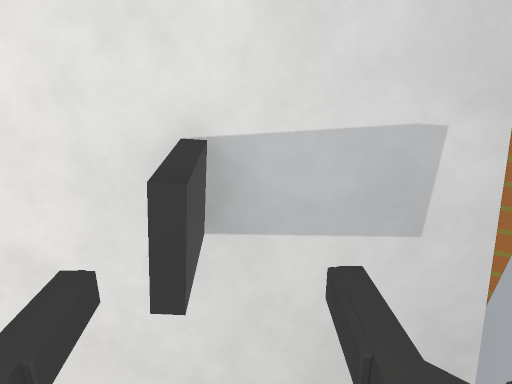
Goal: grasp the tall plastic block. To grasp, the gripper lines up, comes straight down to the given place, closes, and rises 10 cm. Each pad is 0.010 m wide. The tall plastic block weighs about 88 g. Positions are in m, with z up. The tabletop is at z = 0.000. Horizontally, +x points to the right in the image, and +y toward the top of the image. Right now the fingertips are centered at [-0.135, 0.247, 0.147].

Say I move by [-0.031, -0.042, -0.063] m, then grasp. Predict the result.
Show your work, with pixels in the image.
Open fingertips: [94, 285] and [229, 283]
Their height above the table: 0.084 m
Way in: clear.
The fingers overlap it by 0.004 m from their tips.
Width at the pads: 0.016 m
Once gripped, the pads press on it head-on.
Weight: about 88 g
Center of mass: [182, 214], 0.019 m horizontally from the middle of where it's gripped
The pads can hold that.
Answer: It's held firmly, and lifts cleanly.
